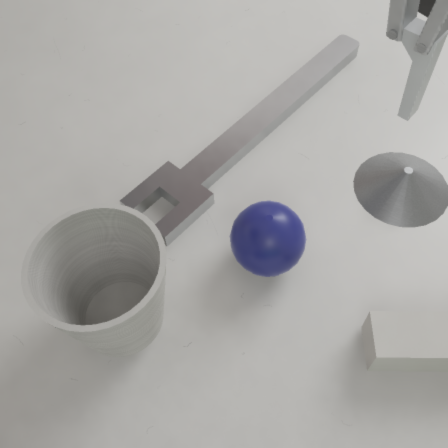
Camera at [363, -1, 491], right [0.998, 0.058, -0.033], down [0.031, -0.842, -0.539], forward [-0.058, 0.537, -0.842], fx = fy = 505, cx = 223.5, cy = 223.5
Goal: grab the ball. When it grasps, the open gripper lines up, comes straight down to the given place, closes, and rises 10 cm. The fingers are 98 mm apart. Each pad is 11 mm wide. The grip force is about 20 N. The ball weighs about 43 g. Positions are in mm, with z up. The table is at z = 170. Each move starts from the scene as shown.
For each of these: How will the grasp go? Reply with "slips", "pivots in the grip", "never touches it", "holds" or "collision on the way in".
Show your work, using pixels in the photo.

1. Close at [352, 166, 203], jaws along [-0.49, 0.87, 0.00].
Open fingertips: [205, 193] and [273, 308]
Their height above the table: 33 mm
Way in: clear.
The fingers overlap it by 10 mm from their tips.
They meet a corner or a slope.
That's too steep for friction to hold.
Answer: slips

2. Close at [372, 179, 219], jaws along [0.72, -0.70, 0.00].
Open fingertips: [218, 174] and [326, 267]
Their height above the table: 49 mm
Way in: clear.
The fingers overlap it by 3 mm from their tips.
They meet a corner or a slope.
That's too steep for friction to hold.
Answer: slips

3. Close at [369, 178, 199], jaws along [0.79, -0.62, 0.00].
Open fingertips: [208, 196] and [321, 276]
Their height above the table: 29 mm
Way in: clear.
The fingers overlap it by 23 mm from their tips.
Width at the pads: 50 mm
Once gripped, the pads press on it about 10° from head-on.
Weight: about 43 g
Center of mass: [267, 238], 1 mm horizontally from the middle of where it's gripped
The pads can hold that.
Answer: holds

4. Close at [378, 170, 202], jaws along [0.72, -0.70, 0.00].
Open fingertips: [226, 199] and [333, 292]
Their height above the table: 32 mm
Way in: clear.
The fingers overlap it by 19 mm from their tips.
Width at the pads: 48 mm
Once gripped, the pads press on it about 10° from head-on.
Weight: about 43 g
Center of mass: [267, 238], 1 mm horizontally from the middle of where it's gripped
The pads can hold that.
Answer: holds

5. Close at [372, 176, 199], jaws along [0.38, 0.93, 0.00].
Open fingertips: [236, 297] and [293, 183]
Their height above the table: 29 mm
Way in: clear.
The fingers overlap it by 22 mm from their tips.
Width at the pads: 50 mm
Once gripped, the pads press on it about 10° from head-on.
Weight: about 43 g
Center of mass: [267, 238], 0 mm horizontally from the middle of where it's gripped
The pads can hold that.
Answer: holds

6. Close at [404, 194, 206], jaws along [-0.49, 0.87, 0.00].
Open fingertips: [278, 161] and [356, 268]
Their height above the table: 36 mm
Way in: clear.
Between the pads: nothing. They close 7 mm to the side of it.
Answer: never touches it
